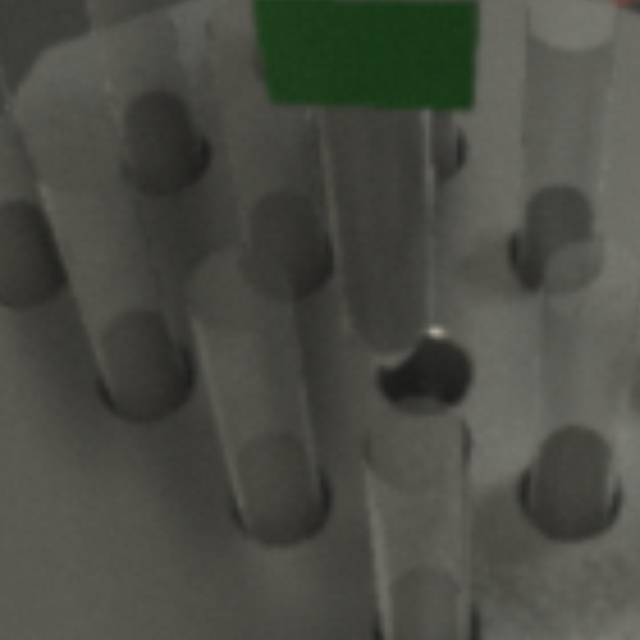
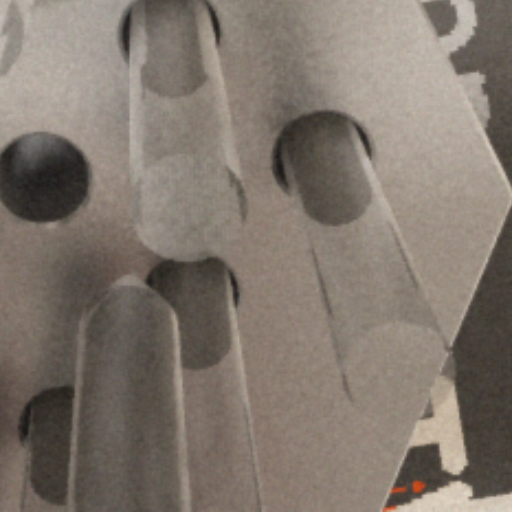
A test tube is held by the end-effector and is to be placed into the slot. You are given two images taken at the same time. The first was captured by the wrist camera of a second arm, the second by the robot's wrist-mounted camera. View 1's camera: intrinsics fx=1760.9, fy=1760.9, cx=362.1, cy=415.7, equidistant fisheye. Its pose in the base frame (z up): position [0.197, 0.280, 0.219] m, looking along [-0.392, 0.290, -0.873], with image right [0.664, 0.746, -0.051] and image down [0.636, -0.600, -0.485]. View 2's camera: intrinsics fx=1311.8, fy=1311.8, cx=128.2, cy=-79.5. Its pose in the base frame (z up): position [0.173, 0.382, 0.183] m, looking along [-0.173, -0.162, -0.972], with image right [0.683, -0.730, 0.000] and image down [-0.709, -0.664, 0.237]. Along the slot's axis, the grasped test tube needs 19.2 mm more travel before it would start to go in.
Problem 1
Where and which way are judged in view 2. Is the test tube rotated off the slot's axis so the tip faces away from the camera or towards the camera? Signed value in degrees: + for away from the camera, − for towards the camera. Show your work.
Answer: If it were straight, the test tube would be seen about 29° from end-on
It's seen about 29° from end-on
Its back end leans 29 - 29 = 0°
So: 0

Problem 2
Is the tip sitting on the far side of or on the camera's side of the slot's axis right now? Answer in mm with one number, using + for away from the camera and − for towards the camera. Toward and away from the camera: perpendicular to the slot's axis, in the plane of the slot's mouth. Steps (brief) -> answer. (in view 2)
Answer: View 2: tip at (128, 285), slot at (41, 181)
View 1: tip at (391, 358), slot at (423, 371)
Let g be the gap along the axis, d the offset away from view 2's camera, and s the offset to the right in view 2
s ≈ 10.0 mm
In view 2 it looks 8.7 mm out along the axis: 0.43 g + 0.9 d - 0.07 s = 8.7
In view 1 it looks -3.2 mm across the axis (right is positive): -0.98 d - 0.18 s = -3.2
Solving: g = 18.9 mm, d = 1.4 mm
So: +1.4

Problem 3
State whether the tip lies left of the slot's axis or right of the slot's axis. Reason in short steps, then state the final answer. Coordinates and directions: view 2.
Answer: Tip at (128, 285), slot at (41, 181)
Gap along the axis ≈ 19.2 mm
Pushed straight in, it lands at (128, 198)
Its miss has a component of 88.7 px right
Scale that way ≈ 8.9 px/mm
Offset = 88.7 / 8.9 = 10.0 mm
So: Right
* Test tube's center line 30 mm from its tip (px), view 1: (378, 180)
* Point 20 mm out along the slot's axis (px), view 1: (419, 273)
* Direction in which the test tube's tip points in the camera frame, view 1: [0.05, 0.48, 0.87]
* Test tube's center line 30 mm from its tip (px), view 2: (128, 484)
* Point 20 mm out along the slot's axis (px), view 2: (27, 269)
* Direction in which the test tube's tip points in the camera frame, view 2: [0.00, -0.24, 0.97]
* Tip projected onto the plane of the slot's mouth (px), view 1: (397, 447)
